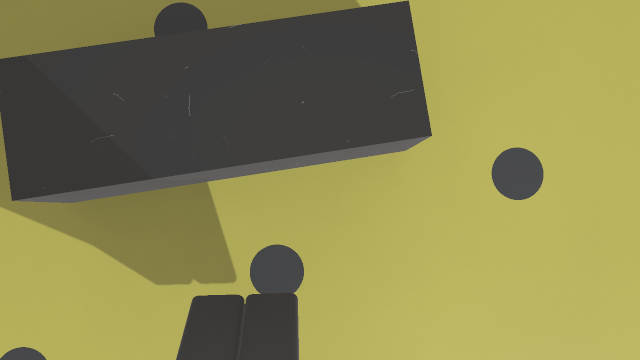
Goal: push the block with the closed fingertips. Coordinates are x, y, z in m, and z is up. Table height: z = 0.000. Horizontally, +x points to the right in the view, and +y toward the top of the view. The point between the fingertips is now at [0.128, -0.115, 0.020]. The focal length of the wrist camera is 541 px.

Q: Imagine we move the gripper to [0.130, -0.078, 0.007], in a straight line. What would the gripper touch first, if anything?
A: The block
